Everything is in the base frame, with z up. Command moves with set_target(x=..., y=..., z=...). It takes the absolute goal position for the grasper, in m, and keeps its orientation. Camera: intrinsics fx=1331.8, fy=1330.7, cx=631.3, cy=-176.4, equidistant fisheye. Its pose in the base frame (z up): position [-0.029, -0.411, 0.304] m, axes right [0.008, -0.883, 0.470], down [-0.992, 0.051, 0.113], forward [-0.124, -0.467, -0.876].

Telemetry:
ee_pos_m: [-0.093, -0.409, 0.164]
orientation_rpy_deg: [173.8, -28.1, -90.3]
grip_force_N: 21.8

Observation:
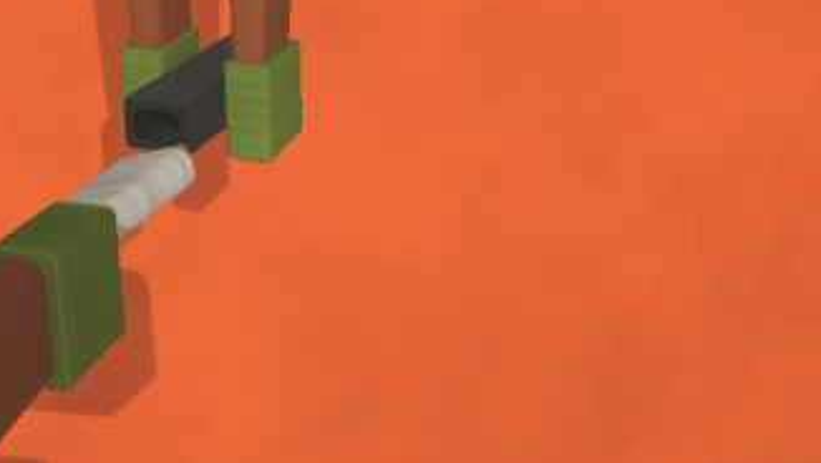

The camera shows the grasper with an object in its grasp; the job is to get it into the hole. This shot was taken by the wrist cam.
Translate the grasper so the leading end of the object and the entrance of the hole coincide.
set_target(x=-0.088, y=-0.408, z=0.162)
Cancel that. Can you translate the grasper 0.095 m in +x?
set_target(x=0.002, y=-0.409, z=0.164)
